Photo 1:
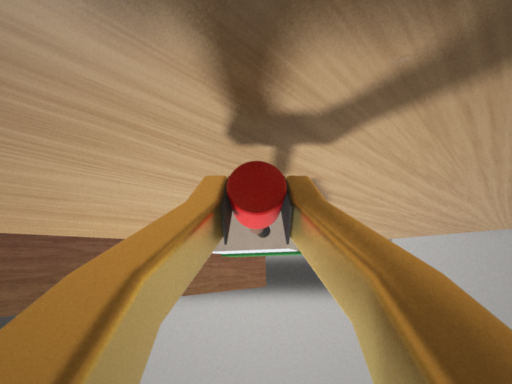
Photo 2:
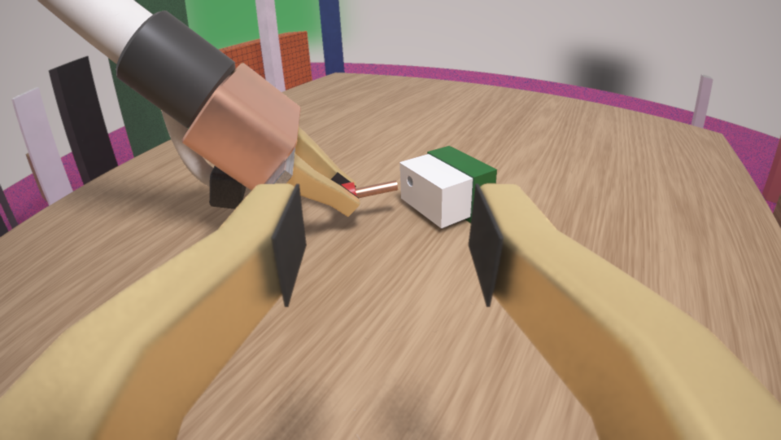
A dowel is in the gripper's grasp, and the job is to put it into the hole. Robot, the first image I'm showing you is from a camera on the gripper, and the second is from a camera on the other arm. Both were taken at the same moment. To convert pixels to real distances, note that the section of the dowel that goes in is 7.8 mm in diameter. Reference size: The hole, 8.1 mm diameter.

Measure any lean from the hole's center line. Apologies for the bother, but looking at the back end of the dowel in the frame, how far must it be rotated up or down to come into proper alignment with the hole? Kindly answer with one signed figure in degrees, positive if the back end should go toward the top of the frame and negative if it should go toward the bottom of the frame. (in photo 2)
-6°

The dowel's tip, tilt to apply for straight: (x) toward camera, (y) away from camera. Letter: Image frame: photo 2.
y

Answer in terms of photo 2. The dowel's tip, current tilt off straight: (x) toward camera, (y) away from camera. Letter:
x

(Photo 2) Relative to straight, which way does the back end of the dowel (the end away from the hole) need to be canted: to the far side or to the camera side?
Camera side
